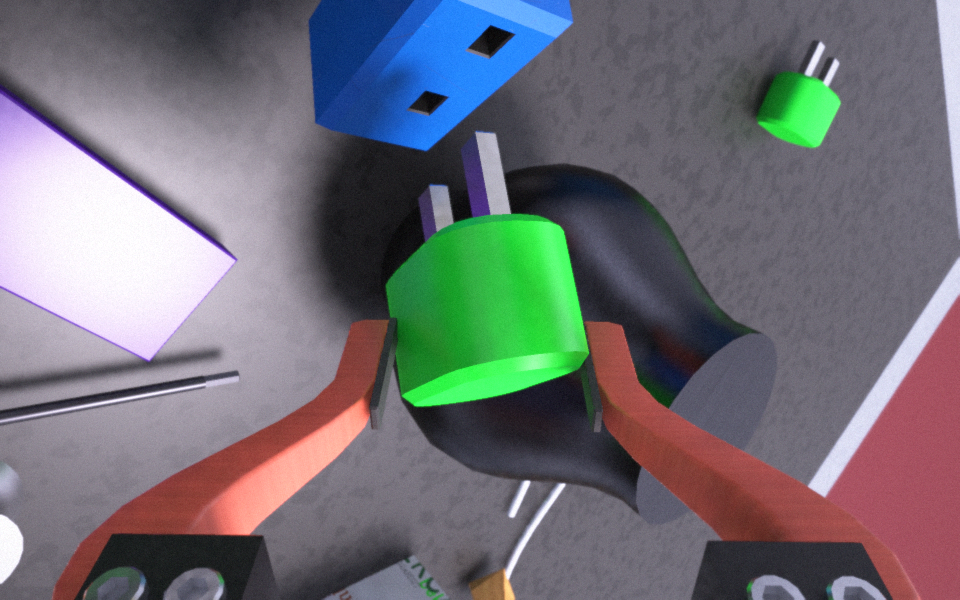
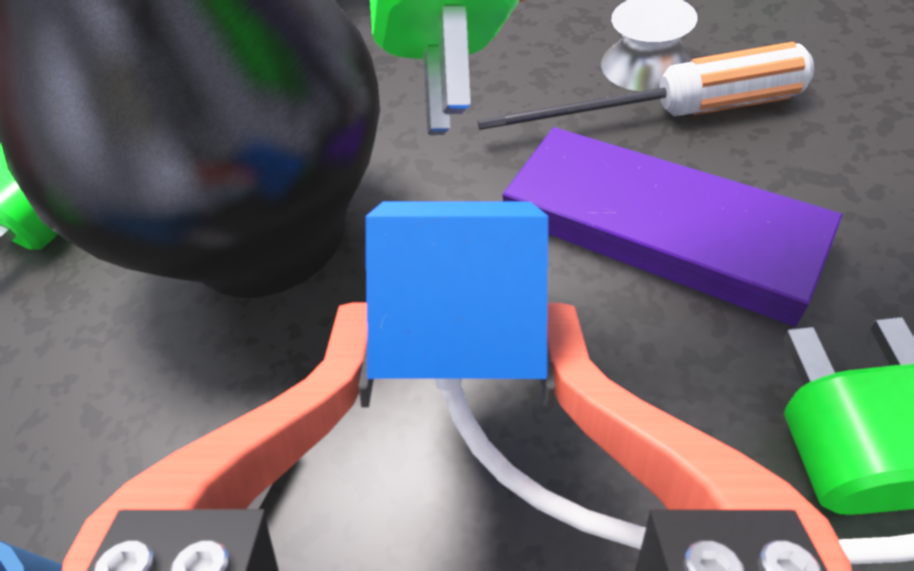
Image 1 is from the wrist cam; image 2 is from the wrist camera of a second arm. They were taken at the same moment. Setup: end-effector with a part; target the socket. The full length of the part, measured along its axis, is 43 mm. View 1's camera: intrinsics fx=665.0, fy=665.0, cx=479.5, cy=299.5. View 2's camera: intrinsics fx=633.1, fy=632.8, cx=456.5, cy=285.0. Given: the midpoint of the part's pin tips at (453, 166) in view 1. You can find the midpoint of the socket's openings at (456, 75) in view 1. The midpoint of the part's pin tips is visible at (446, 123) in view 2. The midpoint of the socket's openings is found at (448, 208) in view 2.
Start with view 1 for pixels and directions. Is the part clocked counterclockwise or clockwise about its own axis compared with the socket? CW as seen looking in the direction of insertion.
counterclockwise
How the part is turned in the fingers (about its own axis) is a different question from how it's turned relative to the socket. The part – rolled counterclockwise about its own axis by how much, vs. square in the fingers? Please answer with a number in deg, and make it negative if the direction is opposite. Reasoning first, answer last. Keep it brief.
Across its tip, its midline runs from (443, 166) to (462, 167)
Square in the fingers, that would run from (443, 168) to (463, 164)
So it's rolled about 26° clockwise
=> -26
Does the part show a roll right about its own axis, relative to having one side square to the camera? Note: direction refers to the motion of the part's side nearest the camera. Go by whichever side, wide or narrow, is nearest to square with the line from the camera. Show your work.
Across its tip, its midline runs from (443, 166) to (462, 167)
Square to the camera, that would run from (443, 168) to (463, 164)
So it's rolled about 28° right
=> yes
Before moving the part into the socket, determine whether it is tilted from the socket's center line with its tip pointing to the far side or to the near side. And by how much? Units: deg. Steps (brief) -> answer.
If it were straight, the part would be seen about 64° from end-on
It's seen about 65° from end-on
Its rear end leans 65 - 64 = 1° to the far side, so its tip points to the near side
=> near side, 1°
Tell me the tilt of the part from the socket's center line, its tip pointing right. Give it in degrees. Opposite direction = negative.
-3
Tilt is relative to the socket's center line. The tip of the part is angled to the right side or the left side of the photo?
It is angled to the left side.
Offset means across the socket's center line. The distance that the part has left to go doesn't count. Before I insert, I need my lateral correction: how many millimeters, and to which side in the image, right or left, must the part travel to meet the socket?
2.9 mm, right
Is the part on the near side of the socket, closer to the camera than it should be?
No
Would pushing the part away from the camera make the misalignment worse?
Yes
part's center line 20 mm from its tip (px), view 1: (470, 264)
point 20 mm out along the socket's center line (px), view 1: (469, 168)
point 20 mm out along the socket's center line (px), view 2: (448, 101)
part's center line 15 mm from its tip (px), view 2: (442, 45)
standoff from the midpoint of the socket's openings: 16.9 mm
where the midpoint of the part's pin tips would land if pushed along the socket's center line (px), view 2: (446, 209)
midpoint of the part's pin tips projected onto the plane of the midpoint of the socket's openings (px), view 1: (443, 89)
